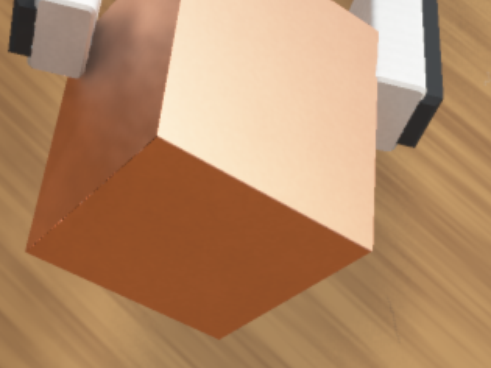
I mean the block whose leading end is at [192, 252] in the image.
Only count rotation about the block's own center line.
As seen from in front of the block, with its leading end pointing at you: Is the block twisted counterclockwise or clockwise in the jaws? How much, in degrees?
clockwise, 23 degrees

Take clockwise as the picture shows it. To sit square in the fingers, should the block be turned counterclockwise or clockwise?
counterclockwise
